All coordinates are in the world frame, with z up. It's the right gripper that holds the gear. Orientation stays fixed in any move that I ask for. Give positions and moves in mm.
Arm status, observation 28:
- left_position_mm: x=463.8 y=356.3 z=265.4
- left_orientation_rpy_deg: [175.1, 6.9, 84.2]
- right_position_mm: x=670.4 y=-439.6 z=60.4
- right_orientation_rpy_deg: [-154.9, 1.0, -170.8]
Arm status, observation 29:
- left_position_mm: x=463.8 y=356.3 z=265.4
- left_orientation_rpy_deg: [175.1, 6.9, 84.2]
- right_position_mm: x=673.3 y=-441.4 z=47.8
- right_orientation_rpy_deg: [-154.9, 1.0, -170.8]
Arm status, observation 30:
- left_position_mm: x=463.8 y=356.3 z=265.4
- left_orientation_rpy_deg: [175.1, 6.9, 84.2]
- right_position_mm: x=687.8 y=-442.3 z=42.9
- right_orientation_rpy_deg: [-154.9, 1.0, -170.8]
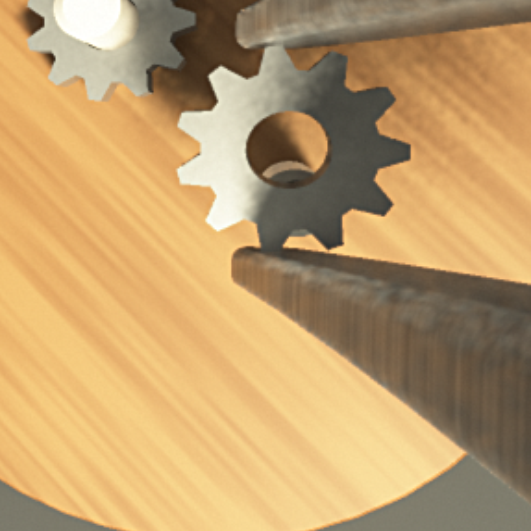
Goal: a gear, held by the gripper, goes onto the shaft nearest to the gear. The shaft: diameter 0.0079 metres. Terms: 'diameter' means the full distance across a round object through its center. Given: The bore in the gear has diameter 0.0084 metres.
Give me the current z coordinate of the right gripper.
42.9 mm
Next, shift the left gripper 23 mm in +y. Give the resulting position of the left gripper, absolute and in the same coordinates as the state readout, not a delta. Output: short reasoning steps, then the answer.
Now at x=463.8 y=356.3 z=265.4
Move by x=0.0 y=23.0 z=0.0
x: 463.8 + 0.0 = 463.8
y: 356.3 + 23.0 = 379.3
z: 265.4 + 0.0 = 265.4
=> x=463.8 y=379.3 z=265.4
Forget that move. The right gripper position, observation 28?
x=670.4 y=-439.6 z=60.4
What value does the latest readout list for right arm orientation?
[-154.9, 1.0, -170.8]
